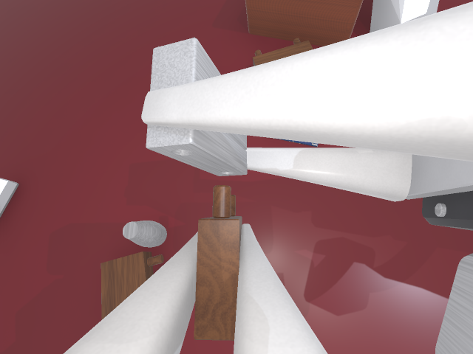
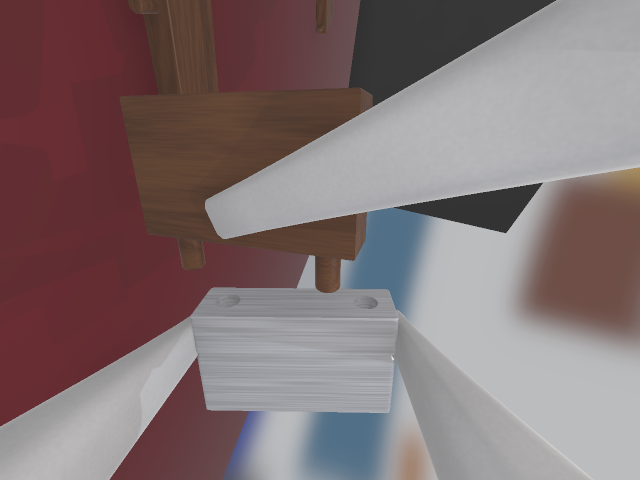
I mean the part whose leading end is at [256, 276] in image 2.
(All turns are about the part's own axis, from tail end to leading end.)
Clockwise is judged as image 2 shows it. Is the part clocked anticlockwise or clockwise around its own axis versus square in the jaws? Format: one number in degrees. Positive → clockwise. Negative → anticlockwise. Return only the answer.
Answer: 1
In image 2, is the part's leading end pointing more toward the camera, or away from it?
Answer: Away
